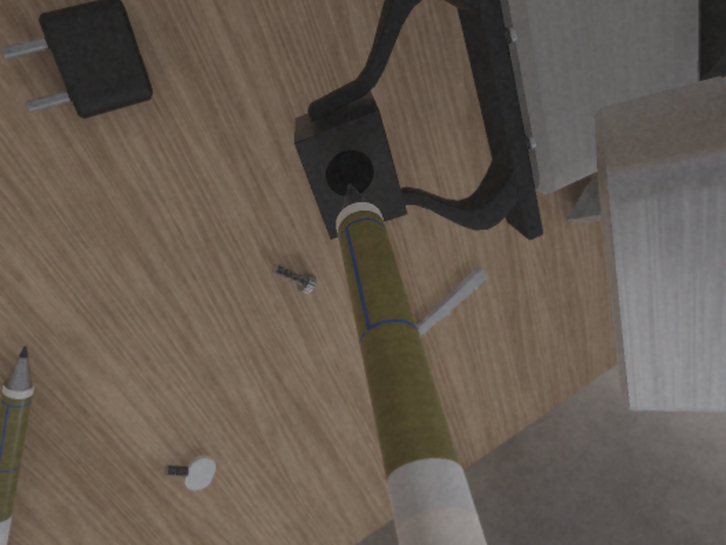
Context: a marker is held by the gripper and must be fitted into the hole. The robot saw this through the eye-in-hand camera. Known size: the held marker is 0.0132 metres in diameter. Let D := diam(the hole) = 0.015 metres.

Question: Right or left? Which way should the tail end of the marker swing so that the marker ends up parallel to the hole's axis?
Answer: left

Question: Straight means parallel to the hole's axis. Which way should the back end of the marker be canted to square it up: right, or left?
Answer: It should be canted left.

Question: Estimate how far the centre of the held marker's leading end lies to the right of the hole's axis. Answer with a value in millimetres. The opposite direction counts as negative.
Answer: -0.7

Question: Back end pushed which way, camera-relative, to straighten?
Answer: Toward the camera.

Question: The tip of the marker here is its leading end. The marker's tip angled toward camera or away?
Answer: toward

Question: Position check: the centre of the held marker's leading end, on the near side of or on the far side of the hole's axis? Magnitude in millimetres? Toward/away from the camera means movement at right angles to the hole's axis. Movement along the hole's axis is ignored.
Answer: 2.2 mm to the far side

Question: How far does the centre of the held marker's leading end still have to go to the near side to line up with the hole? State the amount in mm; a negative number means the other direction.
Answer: +2.2

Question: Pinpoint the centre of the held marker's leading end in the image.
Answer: [349, 185]

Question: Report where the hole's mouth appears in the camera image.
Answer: [349, 174]

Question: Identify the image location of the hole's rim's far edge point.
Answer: [353, 195]

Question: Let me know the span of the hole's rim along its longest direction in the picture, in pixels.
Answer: 49

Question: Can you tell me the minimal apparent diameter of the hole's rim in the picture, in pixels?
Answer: 45

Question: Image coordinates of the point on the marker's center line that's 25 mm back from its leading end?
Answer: [361, 232]

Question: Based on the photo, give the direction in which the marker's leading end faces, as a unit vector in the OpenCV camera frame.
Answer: [-0.05, -0.70, 0.71]

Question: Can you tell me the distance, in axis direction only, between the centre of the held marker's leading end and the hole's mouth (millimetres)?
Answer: 3.7

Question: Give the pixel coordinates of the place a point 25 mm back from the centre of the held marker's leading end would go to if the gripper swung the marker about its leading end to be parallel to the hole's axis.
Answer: [356, 220]

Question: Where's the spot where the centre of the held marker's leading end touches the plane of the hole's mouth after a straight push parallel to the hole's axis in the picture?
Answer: [348, 181]
